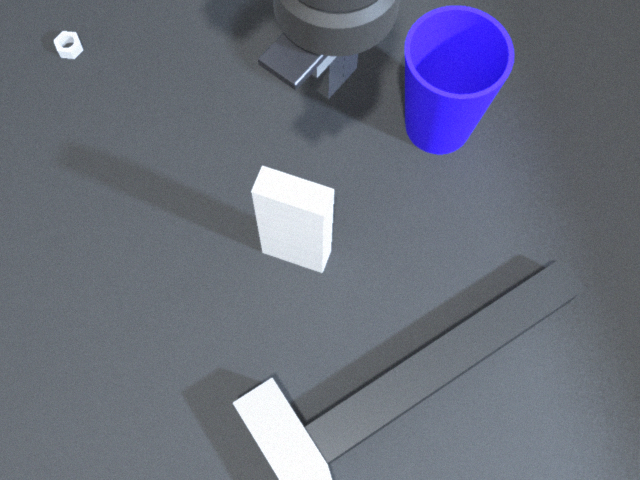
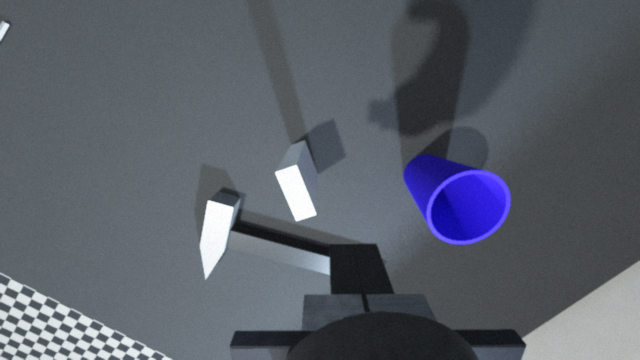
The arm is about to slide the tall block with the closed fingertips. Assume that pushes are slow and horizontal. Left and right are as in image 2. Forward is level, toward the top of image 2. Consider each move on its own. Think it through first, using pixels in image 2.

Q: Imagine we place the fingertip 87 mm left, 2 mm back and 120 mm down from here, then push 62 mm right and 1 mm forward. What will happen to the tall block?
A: Center of mass: (301, 173)
Path: (251, 181) to (312, 180)
The push is 79 mm up, and the edge of the base is 11 mm past the center of mass.
Tipping takes table friction over about 0.1, and most tables have more.
Answer: It starts to tip over.

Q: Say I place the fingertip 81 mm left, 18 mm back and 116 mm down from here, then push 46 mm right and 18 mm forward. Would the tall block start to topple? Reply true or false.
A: Center of mass: (301, 173)
Path: (257, 198) to (303, 180)
The push is 83 mm up, and the edge of the base is 10 mm past the center of mass.
Tipping takes table friction over about 0.1, and most tables have more.
Answer: true

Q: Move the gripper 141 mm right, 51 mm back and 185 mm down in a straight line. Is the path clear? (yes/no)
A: Path of the gripper's tip: (352, 254) to (441, 200)
Height above the table: 199 mm to 14 mm
After 121 mm, a finger hits the cup at (430, 212).
Answer: no

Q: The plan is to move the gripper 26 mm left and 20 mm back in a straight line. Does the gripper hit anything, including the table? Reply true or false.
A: Path of the gripper's tip: (352, 254) to (306, 284)
Height above the table: 199 mm to 199 mm
Nothing is in the way.
Answer: false
